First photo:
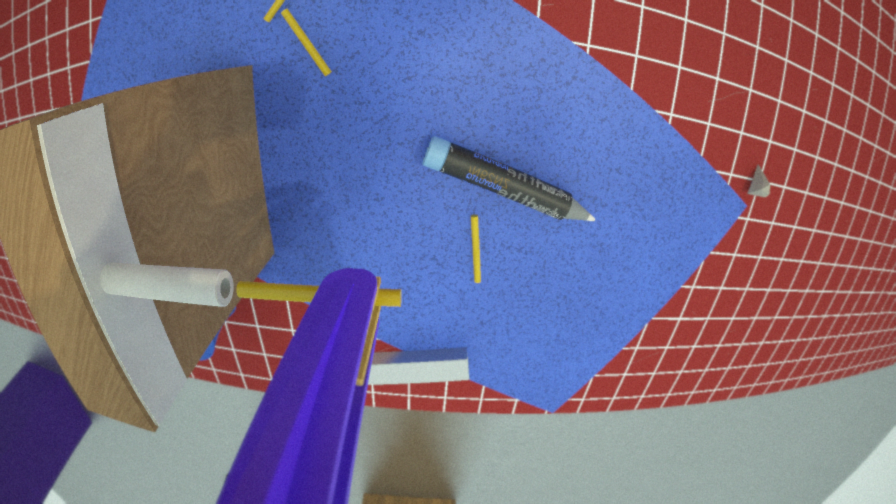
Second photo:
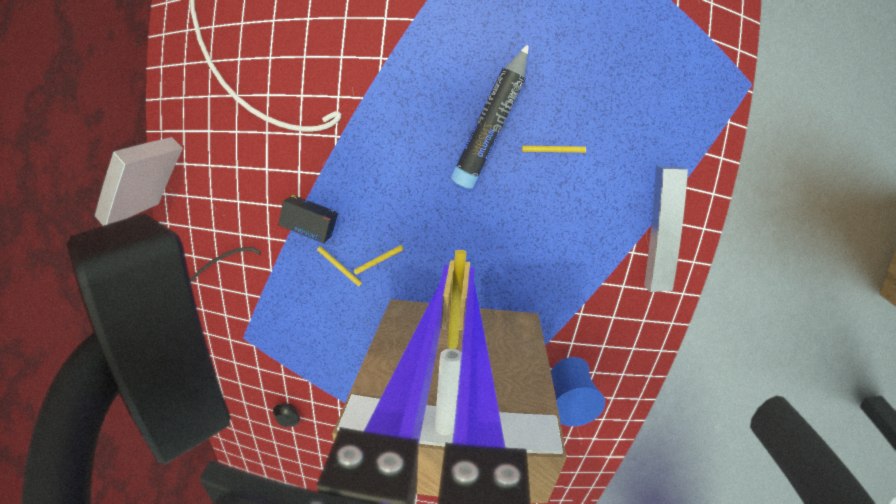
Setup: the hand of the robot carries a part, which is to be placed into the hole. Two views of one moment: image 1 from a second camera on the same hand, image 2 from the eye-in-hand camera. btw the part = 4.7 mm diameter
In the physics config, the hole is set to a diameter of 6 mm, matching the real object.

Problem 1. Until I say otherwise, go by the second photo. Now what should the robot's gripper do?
It's lined up and straight, so guide it straight in.
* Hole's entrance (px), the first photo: (225, 288)
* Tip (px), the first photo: (240, 289)
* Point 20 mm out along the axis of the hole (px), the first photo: (285, 292)
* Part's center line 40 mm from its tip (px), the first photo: (372, 296)
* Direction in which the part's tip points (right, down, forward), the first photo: [-1.00, -0.03, -0.01]
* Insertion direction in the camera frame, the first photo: [-1.00, -0.03, -0.01]
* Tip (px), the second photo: (452, 345)
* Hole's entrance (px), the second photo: (451, 354)
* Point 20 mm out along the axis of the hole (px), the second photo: (454, 319)
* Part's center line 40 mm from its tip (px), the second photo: (459, 268)
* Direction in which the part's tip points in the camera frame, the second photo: [-0.07, 0.92, 0.37]
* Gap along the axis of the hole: 5.2 mm
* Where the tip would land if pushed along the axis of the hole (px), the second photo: (451, 354)
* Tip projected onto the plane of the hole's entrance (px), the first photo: (225, 288)
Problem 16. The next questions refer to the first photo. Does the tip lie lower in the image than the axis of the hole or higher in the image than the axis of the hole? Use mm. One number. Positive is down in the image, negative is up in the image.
0.0
